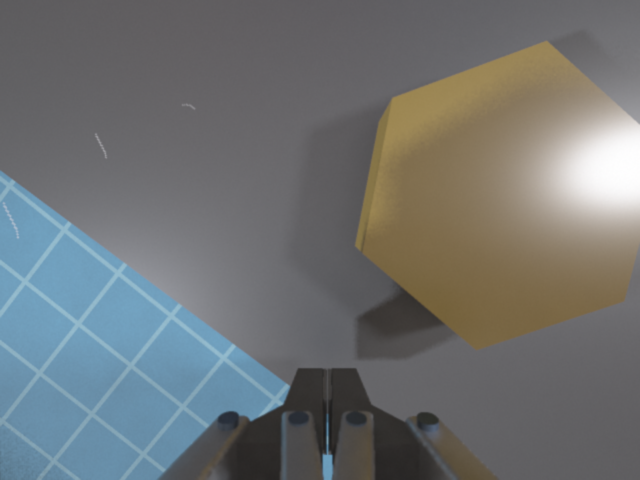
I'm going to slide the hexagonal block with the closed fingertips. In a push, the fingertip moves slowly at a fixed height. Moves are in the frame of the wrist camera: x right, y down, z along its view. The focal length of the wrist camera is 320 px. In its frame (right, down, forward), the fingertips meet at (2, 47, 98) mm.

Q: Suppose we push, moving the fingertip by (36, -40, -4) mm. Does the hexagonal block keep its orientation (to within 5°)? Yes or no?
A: Yes

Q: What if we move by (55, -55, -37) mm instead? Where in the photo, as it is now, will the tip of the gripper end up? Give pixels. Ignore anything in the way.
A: (620, 197)

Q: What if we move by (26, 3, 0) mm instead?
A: (411, 402)
